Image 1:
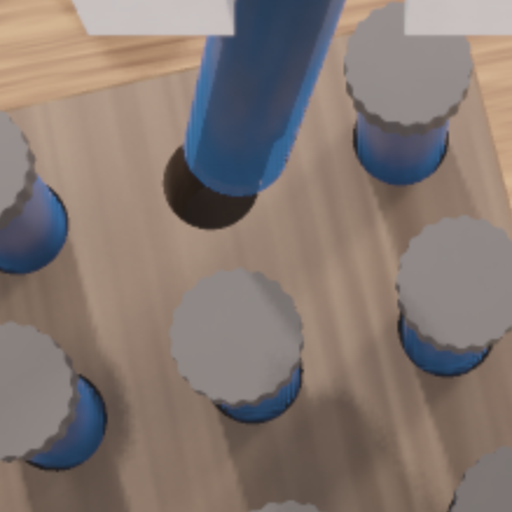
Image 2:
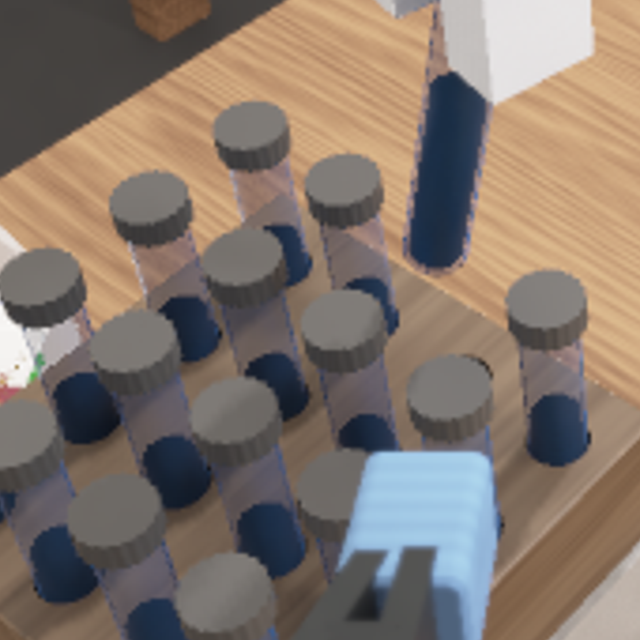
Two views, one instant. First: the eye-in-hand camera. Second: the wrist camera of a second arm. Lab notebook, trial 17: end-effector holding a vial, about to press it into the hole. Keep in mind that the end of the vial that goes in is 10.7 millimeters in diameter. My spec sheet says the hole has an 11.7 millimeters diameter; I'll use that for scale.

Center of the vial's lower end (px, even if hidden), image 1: (236, 148)
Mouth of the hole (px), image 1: (211, 181)
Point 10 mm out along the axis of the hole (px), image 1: (205, 165)
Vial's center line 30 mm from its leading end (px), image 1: (269, 33)
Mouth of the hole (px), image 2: (460, 379)
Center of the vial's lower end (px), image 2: (434, 253)
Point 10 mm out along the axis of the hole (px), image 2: (455, 343)
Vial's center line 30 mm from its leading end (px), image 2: (454, 125)
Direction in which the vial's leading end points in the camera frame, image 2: [-0.21, 0.69, 0.69]
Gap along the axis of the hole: 40.2 mm
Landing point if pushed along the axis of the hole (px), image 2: (456, 408)
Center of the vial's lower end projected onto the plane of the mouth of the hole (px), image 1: (254, 218)
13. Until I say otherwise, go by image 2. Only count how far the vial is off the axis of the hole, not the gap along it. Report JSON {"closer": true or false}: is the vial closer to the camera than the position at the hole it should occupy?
{"closer": true}
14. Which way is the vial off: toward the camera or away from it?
Toward the camera, 6.7 mm.
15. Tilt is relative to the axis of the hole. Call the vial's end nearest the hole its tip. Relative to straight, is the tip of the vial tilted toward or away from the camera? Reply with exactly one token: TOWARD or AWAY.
AWAY
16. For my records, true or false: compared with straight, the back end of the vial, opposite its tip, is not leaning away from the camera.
True
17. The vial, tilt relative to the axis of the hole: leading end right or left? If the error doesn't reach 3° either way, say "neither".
Left
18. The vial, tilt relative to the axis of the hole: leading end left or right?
Left
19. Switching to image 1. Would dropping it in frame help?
No
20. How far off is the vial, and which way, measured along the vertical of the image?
4.4 mm toward the bottom
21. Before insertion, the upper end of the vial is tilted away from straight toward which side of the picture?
Right
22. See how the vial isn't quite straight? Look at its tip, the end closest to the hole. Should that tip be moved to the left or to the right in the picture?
Right
